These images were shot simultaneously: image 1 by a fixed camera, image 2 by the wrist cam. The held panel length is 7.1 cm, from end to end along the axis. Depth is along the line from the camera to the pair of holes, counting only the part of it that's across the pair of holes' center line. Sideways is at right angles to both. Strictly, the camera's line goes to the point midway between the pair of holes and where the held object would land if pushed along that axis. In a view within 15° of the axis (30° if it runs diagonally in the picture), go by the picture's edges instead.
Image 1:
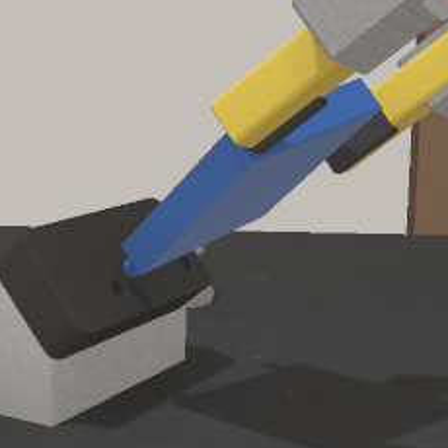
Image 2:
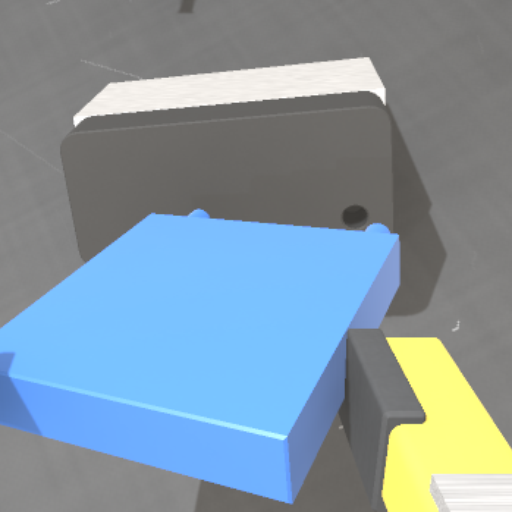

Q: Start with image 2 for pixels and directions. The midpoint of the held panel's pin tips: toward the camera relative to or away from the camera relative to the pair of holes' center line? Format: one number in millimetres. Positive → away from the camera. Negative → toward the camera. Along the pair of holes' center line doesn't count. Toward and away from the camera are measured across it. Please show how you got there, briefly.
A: Image 2: leading end at (284, 225), pair of holes at (266, 223)
Image 1: leading end at (178, 247), pair of holes at (155, 275)
Let g be the gap along the axis, d the offset away from image 2's camera, and s the offset to the right in image 2
s ≈ 4.2 mm
In image 2 it looks 0.1 mm out along the axis: 0.39 g + 0.92 d - 0.03 s = 0.1
In image 1 it looks 10.7 mm out along the axis: 0.85 g - 0.16 d + 0.5 s = 10.7
Solving: g = 9.4 mm, d = -3.7 mm
=> -3.7
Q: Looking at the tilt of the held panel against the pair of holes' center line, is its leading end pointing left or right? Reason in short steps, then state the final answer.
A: Leading end at (284, 225)
50 mm back along its center line: (177, 346)
If it were straight, that would be at (281, 353)
The difference has a component of 104.5 px left
At about 6.42 px/mm, that's 104.5 / 6.42 = 16.3 mm
Its back end leans asin(16.3 / 50) = 19° that way, so its leading end points right
=> Right
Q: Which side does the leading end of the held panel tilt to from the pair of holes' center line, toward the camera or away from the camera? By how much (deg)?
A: Toward, 3°
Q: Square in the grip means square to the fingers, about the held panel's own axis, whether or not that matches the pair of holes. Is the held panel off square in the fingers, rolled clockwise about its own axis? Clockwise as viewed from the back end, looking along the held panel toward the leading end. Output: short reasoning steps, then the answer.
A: Across its leading end, its midline runs from (192, 217) to (391, 234)
Square in the fingers, that would run from (191, 205) to (390, 248)
So it's rolled about 8° counterclockwise
=> No
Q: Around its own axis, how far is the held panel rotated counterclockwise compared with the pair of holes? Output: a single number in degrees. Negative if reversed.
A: -1
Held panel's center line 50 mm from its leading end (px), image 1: (265, 161)
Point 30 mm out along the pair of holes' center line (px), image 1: (223, 219)
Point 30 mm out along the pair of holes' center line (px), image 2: (260, 283)
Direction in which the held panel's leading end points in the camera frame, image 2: [0.47, -0.37, 0.80]
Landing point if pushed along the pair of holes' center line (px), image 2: (285, 209)
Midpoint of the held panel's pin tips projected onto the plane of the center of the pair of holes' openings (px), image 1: (157, 264)
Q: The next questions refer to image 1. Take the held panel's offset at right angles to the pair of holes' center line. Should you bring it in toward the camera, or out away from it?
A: In toward the camera
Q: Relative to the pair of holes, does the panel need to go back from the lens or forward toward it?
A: Forward toward the lens, 5.1 mm.
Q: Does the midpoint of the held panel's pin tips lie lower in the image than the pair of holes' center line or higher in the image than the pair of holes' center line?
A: Higher
